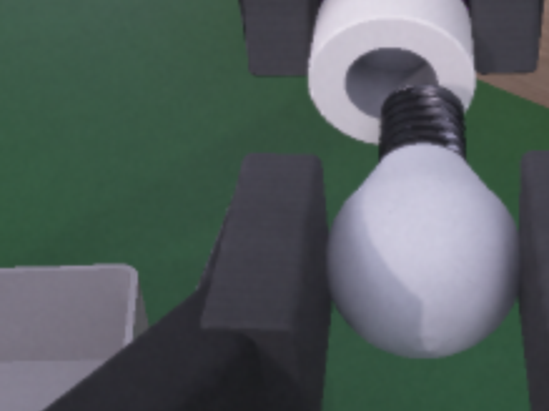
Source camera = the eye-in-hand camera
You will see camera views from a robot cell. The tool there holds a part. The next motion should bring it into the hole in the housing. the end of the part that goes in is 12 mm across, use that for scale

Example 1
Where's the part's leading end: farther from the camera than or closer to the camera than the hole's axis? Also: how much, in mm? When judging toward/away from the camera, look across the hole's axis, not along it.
2.3 mm farther

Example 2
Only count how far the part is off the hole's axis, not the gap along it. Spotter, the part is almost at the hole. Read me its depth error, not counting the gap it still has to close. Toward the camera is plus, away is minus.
-2.3 mm

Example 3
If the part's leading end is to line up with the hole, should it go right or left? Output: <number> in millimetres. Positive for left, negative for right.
4.4

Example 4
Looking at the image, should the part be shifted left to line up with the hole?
Yes

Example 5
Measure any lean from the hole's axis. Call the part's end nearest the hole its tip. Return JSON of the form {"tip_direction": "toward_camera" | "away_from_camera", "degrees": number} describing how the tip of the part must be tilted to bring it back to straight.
{"tip_direction": "away_from_camera", "degrees": 6}

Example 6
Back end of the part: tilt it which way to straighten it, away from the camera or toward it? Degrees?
Toward the camera, 6°
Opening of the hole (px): (391, 84)
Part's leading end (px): (422, 110)
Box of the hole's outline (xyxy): [344, 47, 438, 120]
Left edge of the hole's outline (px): (344, 83)
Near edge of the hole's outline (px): (391, 47)
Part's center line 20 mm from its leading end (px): (423, 221)
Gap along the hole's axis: 2.8 mm
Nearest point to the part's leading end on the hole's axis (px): (390, 97)
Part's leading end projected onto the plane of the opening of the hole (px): (422, 98)
